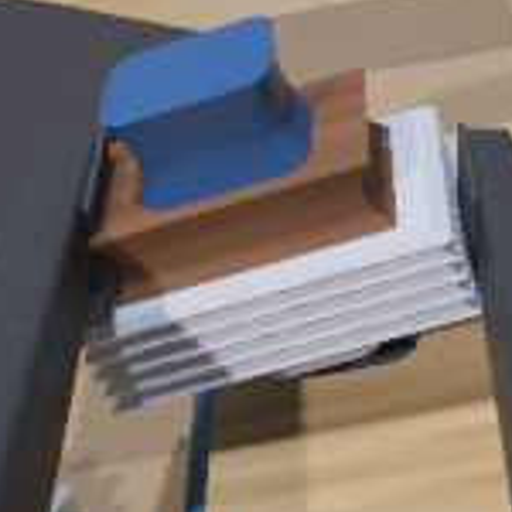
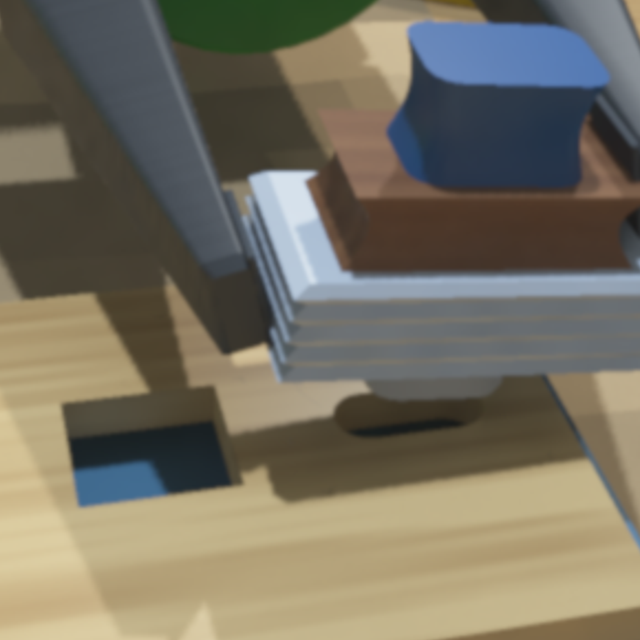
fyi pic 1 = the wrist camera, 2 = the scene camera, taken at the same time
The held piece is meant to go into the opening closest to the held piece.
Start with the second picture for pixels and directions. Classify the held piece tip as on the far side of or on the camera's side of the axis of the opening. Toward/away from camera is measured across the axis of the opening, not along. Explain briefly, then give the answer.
The second picture: tip at (430, 378), opening at (408, 410)
The first picture: tip at (322, 344), opening at (350, 342)
Let g be the gap along the axis, d the offset away from the second picture's camera, and s the offset to the right in the second picture
s ≈ 2.3 mm
In the second picture it looks 4.2 mm out along the axis: 0.78 g + 0.62 d = 4.2
In the first picture it looks 1.1 mm out along the axis: 0.68 g - 0.61 d + 0.4 s = 1.1
Solving: g = 3.0 mm, d = 3.0 mm
Final answer: far side

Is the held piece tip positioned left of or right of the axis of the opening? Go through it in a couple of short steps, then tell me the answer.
Tip at (430, 378), opening at (408, 410)
Gap along the axis ≈ 2.9 mm
Pushed straight in, it lands at (428, 397)
Its miss has a component of 18.2 px right
Scale that way ≈ 7.83 px/mm
Offset = 18.2 / 7.83 = 2.3 mm
Final answer: right

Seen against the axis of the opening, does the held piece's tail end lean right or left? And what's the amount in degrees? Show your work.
Tip at (430, 378)
30 mm back along its center line: (477, 180)
If it were straight, that would be at (449, 177)
The difference has a component of 28.2 px right
At about 8.36 px/mm, that's 28.2 / 8.36 = 3.4 mm
Its tail end leans asin(3.4 / 30) = 7° that way, so its tip points left
Final answer: right, 7 deg
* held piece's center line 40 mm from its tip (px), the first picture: (210, 116)
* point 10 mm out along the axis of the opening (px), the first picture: (333, 290)
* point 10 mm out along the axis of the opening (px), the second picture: (414, 346)
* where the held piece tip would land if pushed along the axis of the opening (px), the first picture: (328, 359)
